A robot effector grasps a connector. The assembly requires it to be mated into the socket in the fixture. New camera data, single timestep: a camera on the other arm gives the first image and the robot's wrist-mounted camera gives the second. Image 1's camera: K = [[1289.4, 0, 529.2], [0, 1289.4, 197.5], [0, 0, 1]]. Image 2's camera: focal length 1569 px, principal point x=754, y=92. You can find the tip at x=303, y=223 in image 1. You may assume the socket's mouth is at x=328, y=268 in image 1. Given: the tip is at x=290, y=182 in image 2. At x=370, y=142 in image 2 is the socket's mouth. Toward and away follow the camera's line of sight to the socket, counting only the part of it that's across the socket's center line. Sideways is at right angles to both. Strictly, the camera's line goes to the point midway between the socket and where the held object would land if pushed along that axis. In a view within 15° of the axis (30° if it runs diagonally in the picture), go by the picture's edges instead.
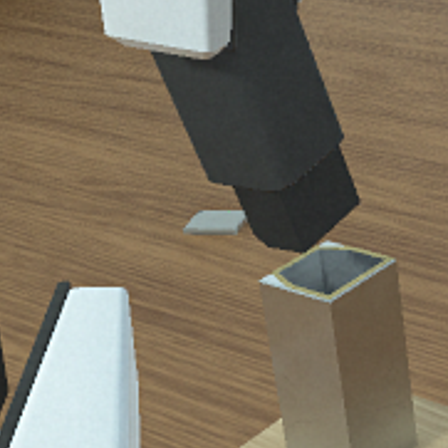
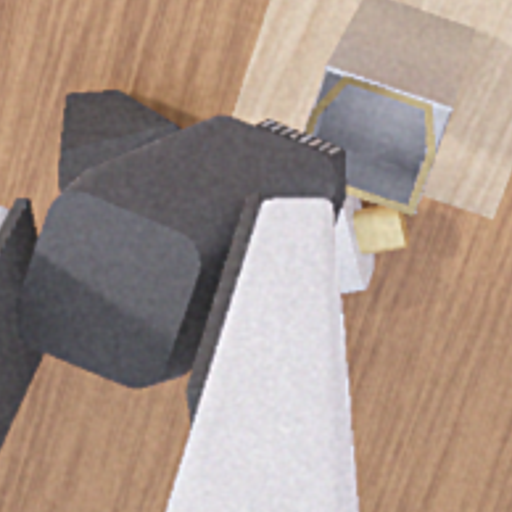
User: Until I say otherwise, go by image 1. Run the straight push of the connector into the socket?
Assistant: Not yet. Tilt the connector's rear end 12 degrees to the right and 5 degrees further from the camera, pivoting on its tip. Move the connector 0.0029 m to the right and 0.0076 m further from the camera. Then push it straight in.
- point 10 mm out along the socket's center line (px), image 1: x=320, y=216
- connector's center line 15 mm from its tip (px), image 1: x=271, y=145
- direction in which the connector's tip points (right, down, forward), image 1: [0.25, 0.83, 0.51]
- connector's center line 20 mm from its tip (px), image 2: x=225, y=220
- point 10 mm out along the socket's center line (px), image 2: x=359, y=170
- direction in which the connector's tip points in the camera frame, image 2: [0.07, -0.16, 0.99]
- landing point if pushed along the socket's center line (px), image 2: x=307, y=147
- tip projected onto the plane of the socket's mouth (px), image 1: x=313, y=291
